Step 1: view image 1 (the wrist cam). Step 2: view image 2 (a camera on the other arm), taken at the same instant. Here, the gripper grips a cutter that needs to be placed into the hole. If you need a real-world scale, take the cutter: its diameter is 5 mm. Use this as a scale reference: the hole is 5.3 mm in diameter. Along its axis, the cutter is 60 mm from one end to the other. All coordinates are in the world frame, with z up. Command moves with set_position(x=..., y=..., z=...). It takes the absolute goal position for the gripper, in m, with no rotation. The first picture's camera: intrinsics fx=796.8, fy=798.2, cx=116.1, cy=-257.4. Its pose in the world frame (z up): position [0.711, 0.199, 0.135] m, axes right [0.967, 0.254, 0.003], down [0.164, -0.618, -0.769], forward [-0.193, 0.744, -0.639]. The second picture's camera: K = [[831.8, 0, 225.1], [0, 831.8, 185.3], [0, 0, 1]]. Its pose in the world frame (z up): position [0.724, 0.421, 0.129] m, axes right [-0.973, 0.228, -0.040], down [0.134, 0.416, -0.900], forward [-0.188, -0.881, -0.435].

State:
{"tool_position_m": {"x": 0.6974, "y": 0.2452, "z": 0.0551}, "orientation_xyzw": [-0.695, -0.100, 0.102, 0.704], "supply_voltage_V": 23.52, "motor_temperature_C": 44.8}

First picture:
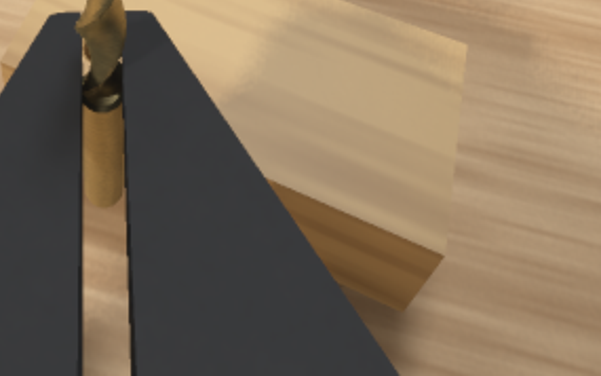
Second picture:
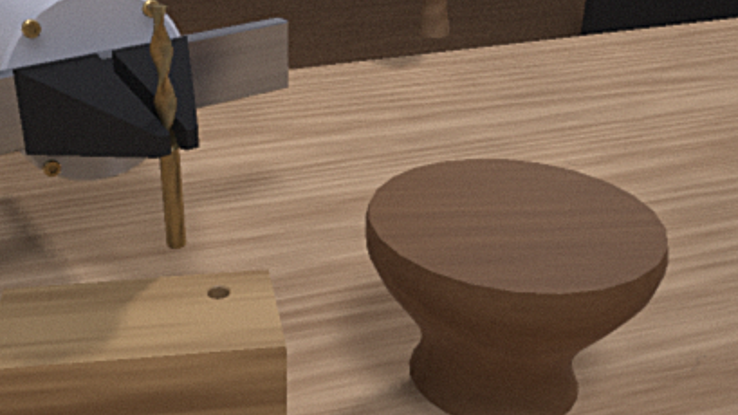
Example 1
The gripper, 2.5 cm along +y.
set_position(x=0.6974, y=0.2702, z=0.0551)

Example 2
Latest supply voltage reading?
23.52 V
